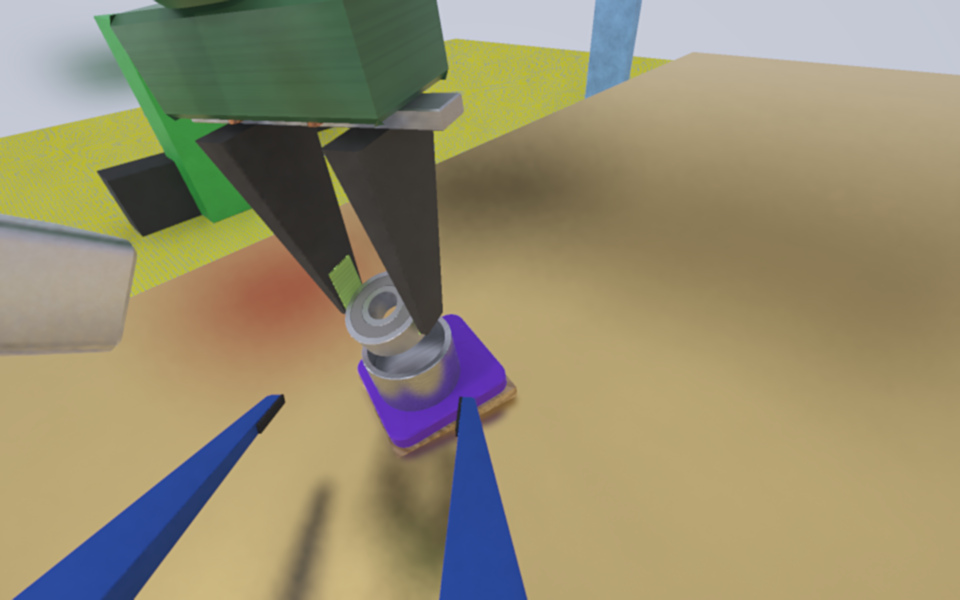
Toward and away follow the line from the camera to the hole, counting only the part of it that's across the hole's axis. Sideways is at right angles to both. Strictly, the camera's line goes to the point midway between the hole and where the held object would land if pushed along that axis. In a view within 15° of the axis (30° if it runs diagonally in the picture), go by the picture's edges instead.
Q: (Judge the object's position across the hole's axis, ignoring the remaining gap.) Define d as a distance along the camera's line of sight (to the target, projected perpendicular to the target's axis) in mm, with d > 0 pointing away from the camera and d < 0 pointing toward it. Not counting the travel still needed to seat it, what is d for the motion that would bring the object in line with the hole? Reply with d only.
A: -4.7
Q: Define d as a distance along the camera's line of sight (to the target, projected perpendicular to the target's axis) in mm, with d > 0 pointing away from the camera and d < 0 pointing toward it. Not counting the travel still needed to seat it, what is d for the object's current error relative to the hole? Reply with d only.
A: 4.7
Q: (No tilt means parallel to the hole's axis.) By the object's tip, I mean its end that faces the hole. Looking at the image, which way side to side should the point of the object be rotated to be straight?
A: Left
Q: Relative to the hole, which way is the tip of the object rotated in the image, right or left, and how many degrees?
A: Right, 15 degrees
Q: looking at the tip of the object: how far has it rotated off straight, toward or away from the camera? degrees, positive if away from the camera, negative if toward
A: +9°
